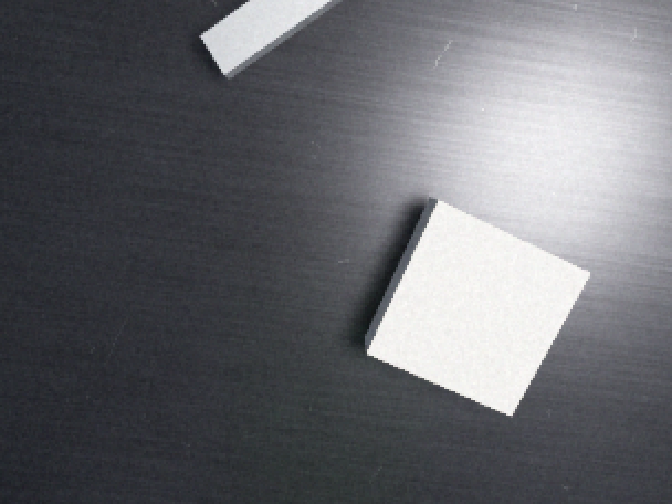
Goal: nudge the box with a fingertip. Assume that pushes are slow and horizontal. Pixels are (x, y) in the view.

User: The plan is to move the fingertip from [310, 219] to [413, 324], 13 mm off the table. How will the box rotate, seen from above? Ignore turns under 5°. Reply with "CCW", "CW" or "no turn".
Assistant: CCW
